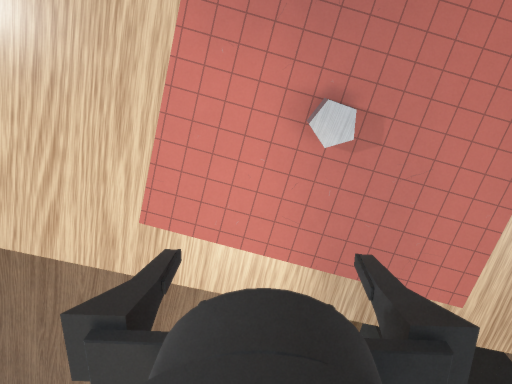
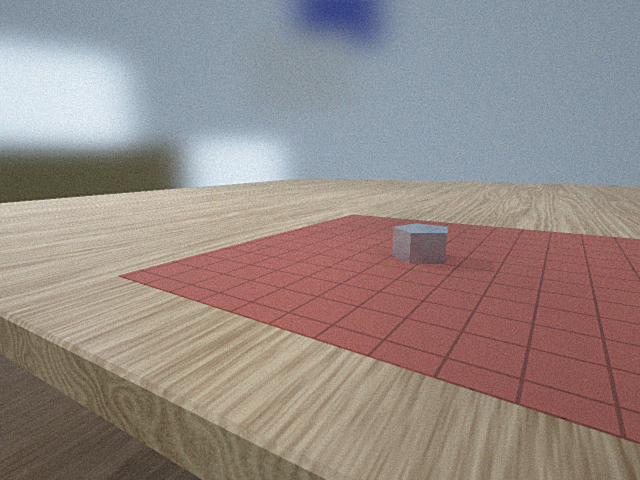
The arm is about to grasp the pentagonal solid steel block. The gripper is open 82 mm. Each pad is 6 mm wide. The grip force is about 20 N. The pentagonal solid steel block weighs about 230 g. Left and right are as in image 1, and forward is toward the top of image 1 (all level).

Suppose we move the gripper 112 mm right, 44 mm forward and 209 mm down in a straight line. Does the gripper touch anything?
Yes
